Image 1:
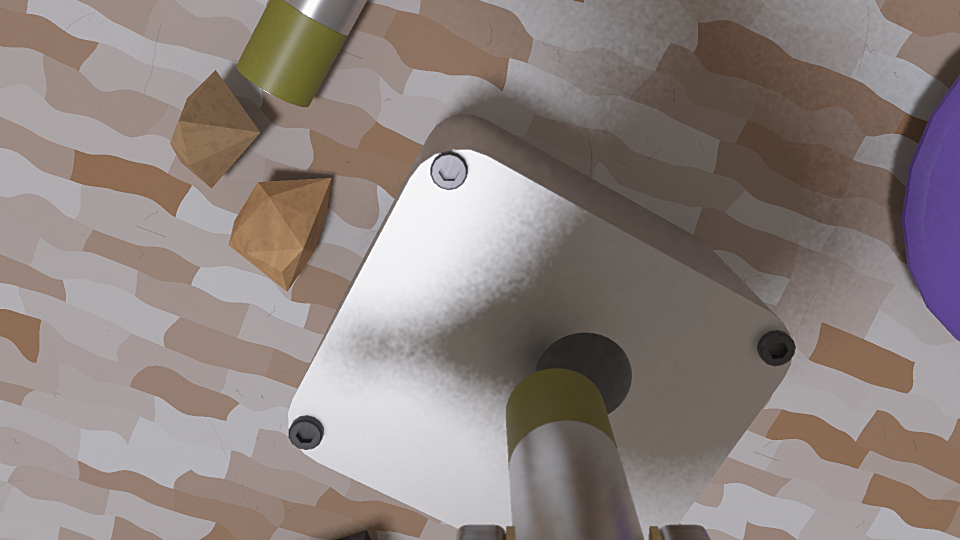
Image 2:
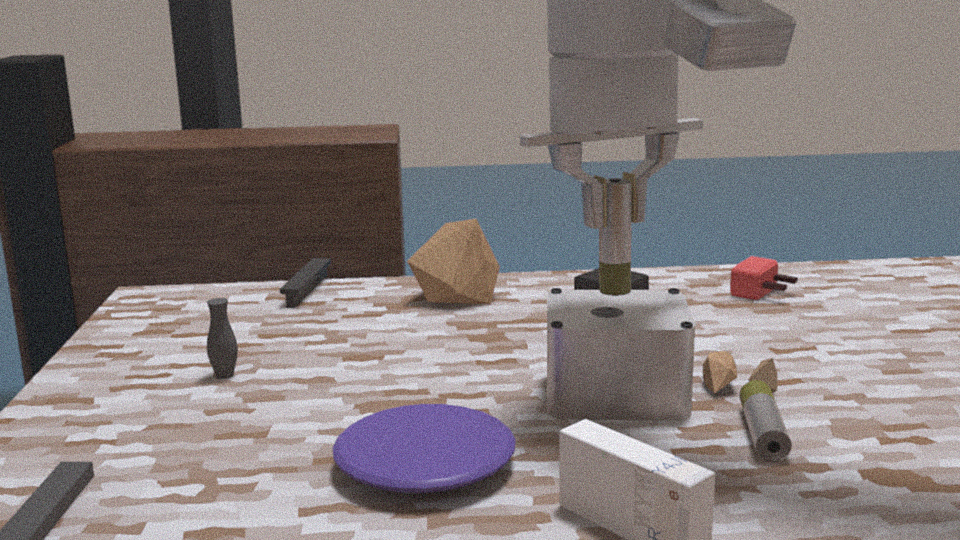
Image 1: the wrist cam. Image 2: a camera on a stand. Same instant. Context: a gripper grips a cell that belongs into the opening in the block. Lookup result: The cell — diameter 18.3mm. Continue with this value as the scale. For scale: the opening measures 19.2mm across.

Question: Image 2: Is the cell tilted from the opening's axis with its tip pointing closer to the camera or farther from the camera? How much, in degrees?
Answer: 2° closer

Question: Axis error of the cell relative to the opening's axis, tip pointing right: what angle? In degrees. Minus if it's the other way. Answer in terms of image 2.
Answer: 1

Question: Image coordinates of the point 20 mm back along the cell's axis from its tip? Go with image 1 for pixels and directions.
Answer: x=565, y=473

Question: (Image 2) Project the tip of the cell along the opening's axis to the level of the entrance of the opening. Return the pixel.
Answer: x=614, y=309

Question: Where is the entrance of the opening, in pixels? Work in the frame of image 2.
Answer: x=606, y=312

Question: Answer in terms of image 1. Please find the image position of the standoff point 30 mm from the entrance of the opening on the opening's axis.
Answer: x=605, y=456

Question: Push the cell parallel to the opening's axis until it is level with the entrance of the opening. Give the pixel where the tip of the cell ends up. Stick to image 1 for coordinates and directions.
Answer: x=550, y=386

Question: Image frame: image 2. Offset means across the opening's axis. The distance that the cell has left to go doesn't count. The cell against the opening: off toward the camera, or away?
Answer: away

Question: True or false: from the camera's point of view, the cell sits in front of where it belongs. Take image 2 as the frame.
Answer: False

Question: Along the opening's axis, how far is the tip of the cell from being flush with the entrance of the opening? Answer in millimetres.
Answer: 11.0 mm

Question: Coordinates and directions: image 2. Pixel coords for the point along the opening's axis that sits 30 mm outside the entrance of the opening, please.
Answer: x=607, y=262

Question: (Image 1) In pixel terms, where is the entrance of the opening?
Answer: x=583, y=377

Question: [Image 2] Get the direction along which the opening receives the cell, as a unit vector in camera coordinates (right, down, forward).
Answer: [0.02, 0.96, 0.29]

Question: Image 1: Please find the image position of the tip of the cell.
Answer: x=554, y=412

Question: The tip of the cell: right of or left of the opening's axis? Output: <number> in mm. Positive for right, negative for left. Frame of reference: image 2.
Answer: 4.5

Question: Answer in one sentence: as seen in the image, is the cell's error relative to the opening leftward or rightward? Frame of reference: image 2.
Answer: Its error is rightward.

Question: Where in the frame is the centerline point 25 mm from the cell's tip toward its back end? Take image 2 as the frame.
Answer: x=615, y=249

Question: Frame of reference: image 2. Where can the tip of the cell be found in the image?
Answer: x=615, y=291
